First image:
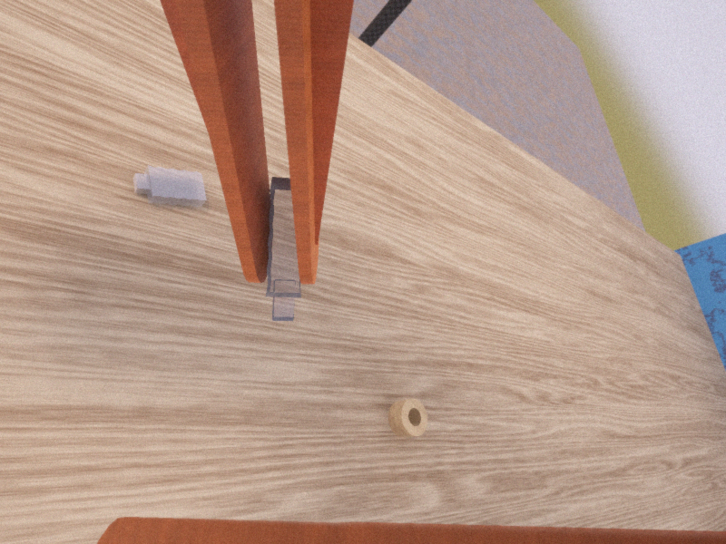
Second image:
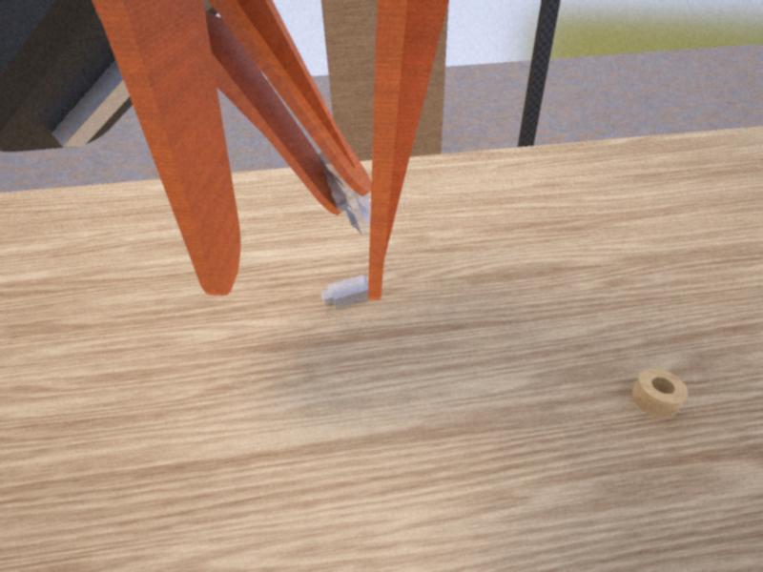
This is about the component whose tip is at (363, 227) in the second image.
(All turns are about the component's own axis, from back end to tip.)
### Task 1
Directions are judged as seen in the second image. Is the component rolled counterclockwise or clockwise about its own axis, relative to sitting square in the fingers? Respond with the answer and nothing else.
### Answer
Clockwise
